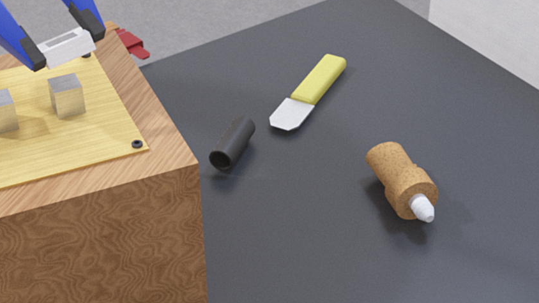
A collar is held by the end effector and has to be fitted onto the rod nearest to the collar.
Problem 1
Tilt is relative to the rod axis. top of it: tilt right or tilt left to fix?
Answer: right

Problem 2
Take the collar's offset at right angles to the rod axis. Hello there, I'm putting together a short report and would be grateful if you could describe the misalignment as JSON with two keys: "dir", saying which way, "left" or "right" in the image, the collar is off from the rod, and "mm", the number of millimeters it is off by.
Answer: {"dir": "right", "mm": 4.8}

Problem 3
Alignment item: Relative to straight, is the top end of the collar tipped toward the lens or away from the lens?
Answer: The top end is tipped 20.4° away from the lens.

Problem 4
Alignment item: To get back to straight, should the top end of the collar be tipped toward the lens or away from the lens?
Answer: The top end should be tipped 20.4° toward the lens.

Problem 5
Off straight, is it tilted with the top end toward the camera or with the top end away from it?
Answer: Top away
